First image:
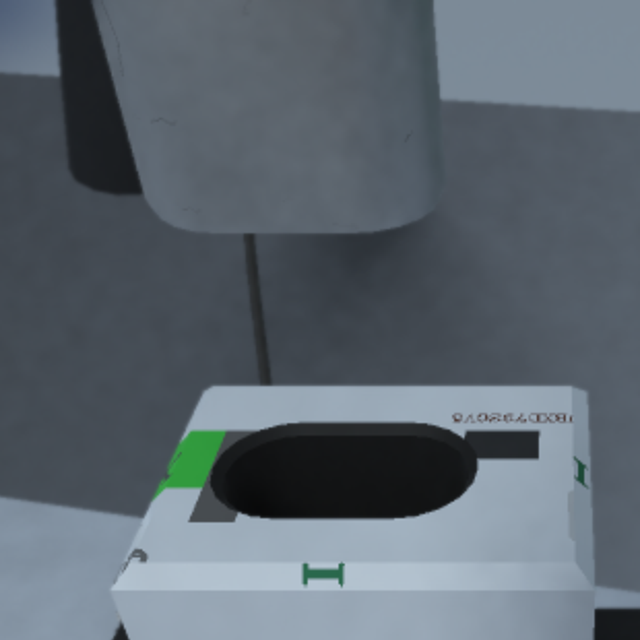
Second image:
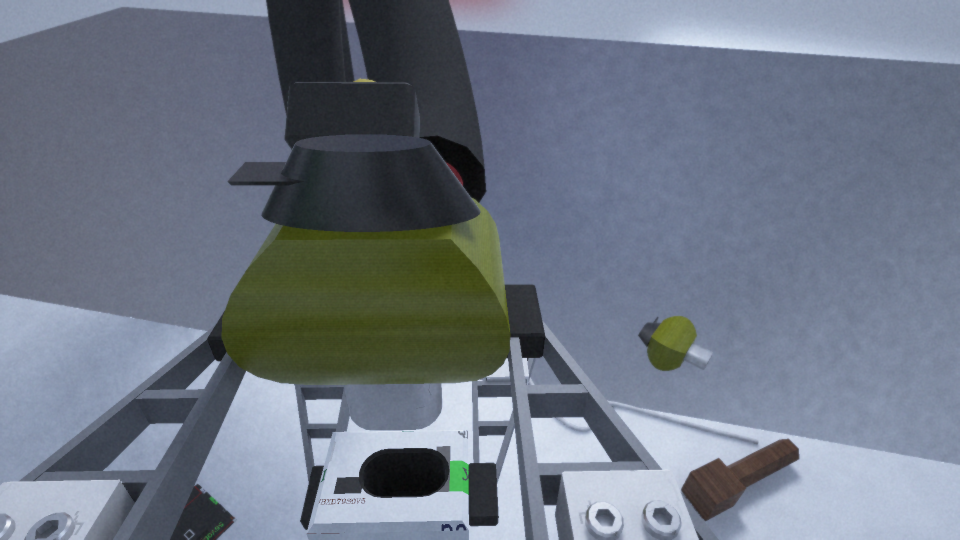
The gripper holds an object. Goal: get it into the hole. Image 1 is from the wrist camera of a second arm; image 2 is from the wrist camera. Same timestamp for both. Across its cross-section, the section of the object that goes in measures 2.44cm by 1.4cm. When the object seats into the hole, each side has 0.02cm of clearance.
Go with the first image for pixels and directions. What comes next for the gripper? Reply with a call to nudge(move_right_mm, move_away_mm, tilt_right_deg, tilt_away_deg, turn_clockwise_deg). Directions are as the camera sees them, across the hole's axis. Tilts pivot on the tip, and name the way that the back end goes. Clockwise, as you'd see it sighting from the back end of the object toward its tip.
nudge(0.0, 0.0, 0, 0, 0)
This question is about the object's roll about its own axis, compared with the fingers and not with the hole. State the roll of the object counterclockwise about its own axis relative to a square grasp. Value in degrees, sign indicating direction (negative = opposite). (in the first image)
0
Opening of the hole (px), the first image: [345, 467]
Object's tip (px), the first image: [299, 199]
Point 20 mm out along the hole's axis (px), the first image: [314, 284]
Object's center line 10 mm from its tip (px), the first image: [278, 70]
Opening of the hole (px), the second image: [404, 471]
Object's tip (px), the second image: [396, 409]
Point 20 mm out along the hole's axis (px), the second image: [398, 428]
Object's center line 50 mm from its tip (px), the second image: [376, 249]
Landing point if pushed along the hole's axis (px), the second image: [404, 471]
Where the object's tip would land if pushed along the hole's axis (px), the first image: [345, 467]
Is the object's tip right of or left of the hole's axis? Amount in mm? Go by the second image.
0.0 mm
